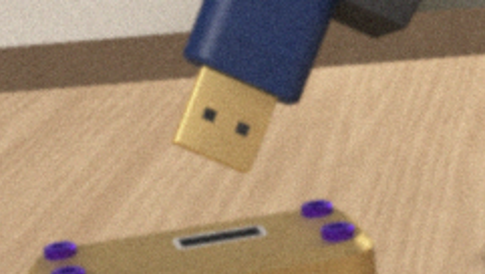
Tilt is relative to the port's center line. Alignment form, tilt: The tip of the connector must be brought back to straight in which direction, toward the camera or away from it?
The tip must be brought back 18° away from the camera.

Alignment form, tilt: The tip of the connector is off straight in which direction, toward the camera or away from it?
The tip is off straight by 18° toward the camera.

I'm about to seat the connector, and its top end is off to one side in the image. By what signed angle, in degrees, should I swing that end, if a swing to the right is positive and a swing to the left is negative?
-29°
